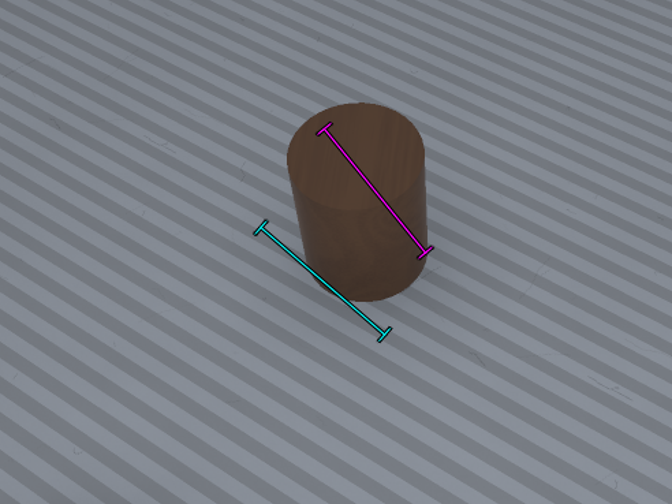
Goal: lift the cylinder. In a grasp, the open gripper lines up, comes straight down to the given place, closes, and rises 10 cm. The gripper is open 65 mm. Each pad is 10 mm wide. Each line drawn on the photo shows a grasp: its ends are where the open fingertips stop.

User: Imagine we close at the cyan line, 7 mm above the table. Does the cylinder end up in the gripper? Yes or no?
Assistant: No
